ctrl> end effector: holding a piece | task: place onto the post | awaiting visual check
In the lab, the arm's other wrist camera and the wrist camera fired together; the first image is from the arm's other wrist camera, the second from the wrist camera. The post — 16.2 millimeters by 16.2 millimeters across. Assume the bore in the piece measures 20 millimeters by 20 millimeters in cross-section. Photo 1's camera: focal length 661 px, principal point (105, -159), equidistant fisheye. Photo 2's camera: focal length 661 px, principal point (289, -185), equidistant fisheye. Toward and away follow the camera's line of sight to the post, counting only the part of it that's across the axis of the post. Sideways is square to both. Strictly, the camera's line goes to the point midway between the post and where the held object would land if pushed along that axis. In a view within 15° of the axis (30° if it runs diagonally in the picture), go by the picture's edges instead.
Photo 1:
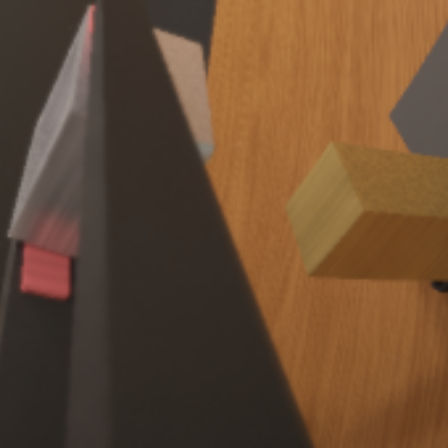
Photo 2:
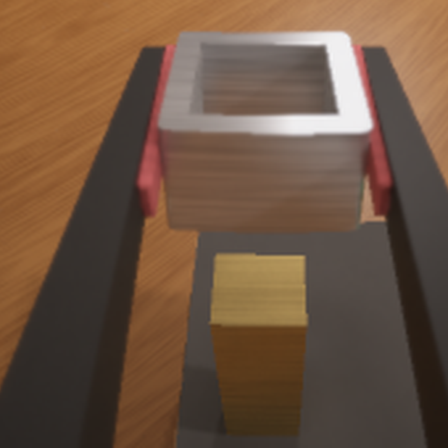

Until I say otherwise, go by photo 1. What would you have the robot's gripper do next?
Tilt the piece's rear end 4.7° down in the image and 4.1° towards the camera, pivoting on its leading end. Move the piece 4 mm down in the image and 3 mm towards the camera. Then slide it straight on.

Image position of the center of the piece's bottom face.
(169, 157)

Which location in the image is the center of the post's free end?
(320, 208)

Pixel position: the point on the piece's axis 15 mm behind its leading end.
(75, 127)

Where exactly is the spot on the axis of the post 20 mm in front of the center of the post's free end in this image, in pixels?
(210, 191)

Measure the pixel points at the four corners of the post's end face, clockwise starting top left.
(331, 140), (363, 210), (308, 276), (284, 206)

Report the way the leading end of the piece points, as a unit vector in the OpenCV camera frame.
[0.93, 0.37, 0.03]

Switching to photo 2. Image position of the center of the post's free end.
(258, 289)

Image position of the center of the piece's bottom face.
(263, 174)

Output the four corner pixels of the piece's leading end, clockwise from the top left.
(184, 123), (340, 124), (361, 232), (166, 231)

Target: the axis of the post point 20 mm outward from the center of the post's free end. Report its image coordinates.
(257, 222)

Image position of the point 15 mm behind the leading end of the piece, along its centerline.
(263, 98)

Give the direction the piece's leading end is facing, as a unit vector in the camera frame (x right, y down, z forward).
[-0.03, 0.99, 0.16]

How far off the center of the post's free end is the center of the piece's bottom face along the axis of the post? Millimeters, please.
26 mm

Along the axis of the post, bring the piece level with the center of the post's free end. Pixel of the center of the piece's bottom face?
(264, 268)

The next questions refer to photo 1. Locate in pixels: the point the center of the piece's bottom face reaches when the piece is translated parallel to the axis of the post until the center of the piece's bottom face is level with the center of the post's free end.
(315, 183)

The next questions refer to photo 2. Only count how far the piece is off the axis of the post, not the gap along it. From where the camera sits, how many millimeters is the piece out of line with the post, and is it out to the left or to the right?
1 mm, to the right
